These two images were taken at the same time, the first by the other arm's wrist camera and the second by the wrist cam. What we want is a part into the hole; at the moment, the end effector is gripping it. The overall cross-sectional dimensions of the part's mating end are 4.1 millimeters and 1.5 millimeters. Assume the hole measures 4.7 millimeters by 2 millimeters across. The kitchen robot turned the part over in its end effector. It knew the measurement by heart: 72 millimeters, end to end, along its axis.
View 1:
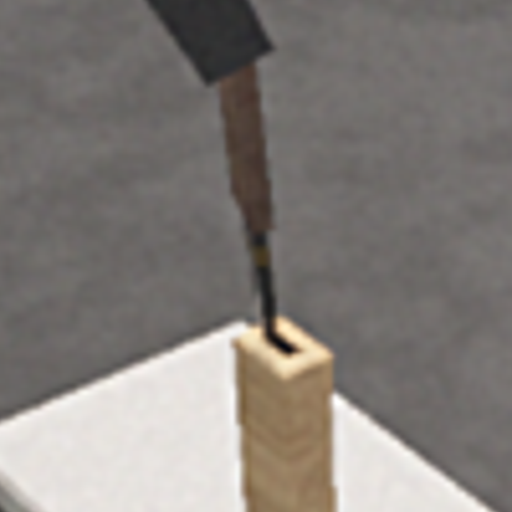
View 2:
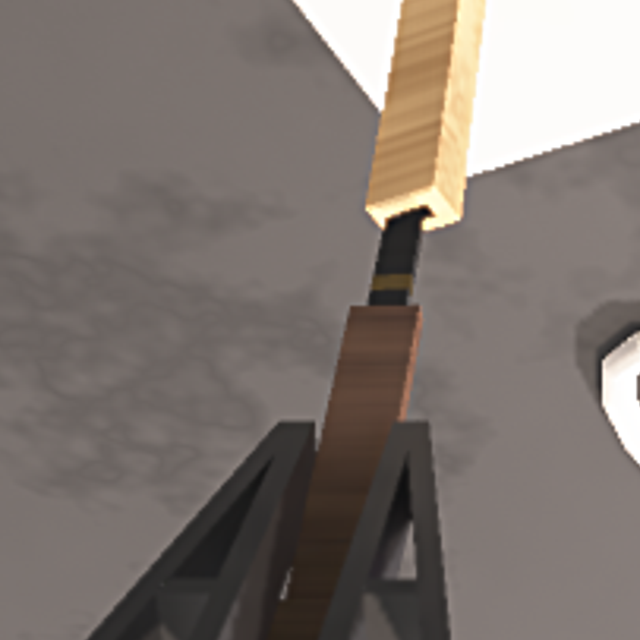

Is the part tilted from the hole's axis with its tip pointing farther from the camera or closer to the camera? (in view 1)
farther
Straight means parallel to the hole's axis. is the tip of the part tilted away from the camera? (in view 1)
yes
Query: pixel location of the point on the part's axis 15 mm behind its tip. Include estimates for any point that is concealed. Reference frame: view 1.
(251, 197)
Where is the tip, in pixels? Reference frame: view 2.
(405, 221)
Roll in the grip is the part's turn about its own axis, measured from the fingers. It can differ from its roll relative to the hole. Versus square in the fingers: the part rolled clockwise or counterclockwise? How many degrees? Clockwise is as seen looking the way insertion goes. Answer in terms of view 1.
Can't tell exactly from this view: somewhere between 13 deg clockwise and 16 deg counterclockwise. I'd look again from closer, or from another side.
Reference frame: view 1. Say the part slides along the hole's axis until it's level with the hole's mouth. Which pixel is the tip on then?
(268, 348)
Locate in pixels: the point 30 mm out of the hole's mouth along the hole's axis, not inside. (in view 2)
(379, 442)
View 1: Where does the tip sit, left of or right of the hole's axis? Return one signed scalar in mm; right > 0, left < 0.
-1.3
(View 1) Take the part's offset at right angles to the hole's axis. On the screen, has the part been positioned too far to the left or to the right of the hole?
It has been positioned too far to the left.
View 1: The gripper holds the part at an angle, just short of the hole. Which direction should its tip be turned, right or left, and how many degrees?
Left, 3 degrees
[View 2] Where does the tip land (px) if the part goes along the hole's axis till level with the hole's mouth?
(407, 207)
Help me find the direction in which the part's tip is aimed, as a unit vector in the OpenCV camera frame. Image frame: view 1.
[0.03, 0.72, 0.70]
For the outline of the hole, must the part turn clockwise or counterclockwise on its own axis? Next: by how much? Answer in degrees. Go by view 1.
Hard to tell from this view: probably between 12 deg counterclockwise and 41 deg counterclockwise. I'd look again from closer, or from another side.
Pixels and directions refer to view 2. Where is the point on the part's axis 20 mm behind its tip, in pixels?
(377, 361)
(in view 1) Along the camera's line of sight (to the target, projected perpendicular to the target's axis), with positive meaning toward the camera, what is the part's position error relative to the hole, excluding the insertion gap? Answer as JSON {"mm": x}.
{"mm": 0.7}
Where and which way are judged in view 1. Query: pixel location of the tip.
(267, 330)
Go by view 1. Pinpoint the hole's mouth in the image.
(281, 344)
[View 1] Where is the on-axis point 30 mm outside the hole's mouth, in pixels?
(267, 60)
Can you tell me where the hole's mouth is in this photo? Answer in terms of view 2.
(412, 216)
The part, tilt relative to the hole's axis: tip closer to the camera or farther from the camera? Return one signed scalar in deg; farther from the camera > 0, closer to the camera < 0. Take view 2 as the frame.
3
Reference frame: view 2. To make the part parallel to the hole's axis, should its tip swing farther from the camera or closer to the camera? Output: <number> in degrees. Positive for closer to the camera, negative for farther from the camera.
3
